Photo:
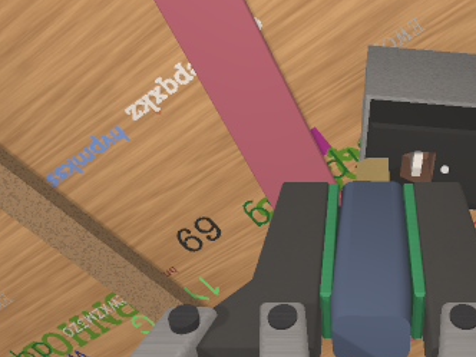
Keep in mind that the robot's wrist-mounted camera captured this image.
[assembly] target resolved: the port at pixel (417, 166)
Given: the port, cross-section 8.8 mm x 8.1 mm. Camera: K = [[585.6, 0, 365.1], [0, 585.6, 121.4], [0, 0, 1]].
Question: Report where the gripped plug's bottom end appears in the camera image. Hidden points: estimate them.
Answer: [372, 171]
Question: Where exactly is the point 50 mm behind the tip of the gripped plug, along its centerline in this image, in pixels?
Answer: [371, 333]
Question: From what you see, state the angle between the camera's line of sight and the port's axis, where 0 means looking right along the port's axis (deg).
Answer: 31 degrees
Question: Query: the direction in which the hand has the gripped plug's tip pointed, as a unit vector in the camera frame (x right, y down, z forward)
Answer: [0.02, -0.44, 0.90]
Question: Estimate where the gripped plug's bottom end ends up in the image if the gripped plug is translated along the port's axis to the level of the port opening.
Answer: [372, 158]
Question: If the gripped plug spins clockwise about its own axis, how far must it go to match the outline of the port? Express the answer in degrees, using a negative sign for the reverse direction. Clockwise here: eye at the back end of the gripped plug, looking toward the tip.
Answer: 5
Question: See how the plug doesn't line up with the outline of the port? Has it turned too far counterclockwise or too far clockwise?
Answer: counterclockwise
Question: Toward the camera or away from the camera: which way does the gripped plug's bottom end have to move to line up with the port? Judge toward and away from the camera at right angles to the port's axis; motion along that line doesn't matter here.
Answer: away
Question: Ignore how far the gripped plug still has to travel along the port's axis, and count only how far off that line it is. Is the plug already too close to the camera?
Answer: Yes
